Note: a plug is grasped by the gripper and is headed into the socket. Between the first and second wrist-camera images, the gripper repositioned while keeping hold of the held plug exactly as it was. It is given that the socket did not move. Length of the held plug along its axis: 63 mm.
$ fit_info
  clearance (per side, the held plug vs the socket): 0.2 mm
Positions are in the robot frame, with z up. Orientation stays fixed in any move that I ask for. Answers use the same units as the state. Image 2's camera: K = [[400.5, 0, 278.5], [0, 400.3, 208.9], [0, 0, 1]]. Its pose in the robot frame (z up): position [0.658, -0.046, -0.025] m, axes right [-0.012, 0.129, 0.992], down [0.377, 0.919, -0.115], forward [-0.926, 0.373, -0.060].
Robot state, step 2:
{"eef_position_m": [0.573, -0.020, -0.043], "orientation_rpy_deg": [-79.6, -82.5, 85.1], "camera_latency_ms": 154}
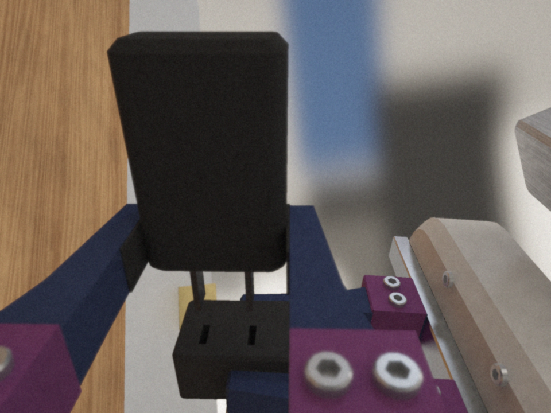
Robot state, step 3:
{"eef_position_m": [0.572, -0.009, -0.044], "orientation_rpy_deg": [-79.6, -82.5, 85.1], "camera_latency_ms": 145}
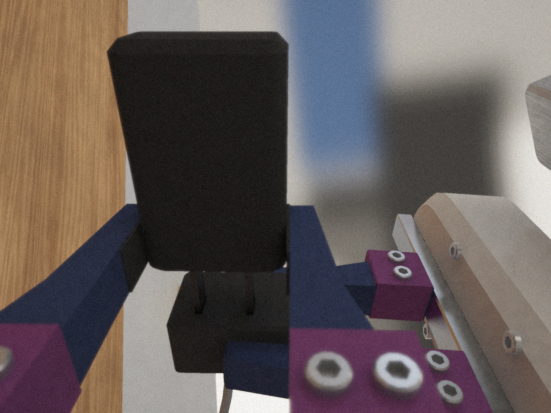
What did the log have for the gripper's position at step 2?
[0.573, -0.020, -0.043]

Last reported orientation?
[-79.6, -82.5, 85.1]
